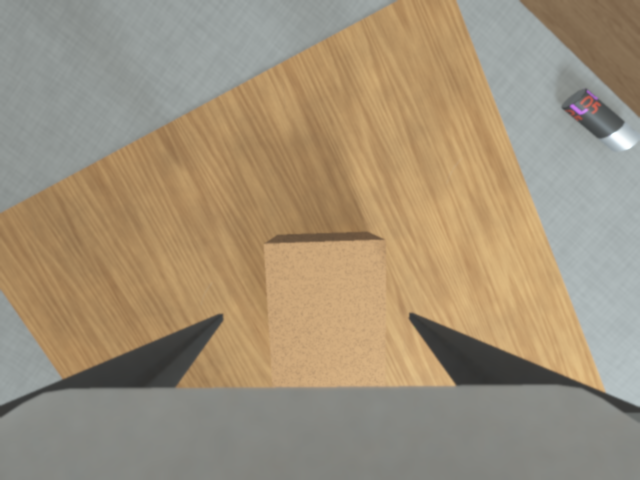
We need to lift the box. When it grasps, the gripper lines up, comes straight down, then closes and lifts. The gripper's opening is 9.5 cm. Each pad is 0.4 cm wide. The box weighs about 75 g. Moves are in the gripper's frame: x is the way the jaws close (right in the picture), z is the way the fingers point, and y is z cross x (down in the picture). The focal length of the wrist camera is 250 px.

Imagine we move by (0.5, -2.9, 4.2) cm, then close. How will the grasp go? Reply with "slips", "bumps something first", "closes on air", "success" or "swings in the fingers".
success
